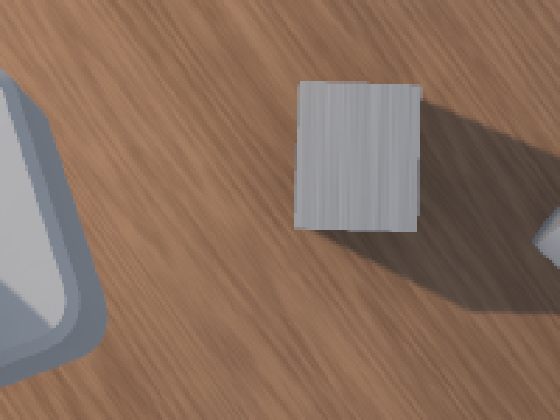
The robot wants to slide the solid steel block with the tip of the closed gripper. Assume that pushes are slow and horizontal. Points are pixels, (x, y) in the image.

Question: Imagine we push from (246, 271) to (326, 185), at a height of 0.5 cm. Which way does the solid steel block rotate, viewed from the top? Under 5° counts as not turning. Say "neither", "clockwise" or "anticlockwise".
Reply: neither
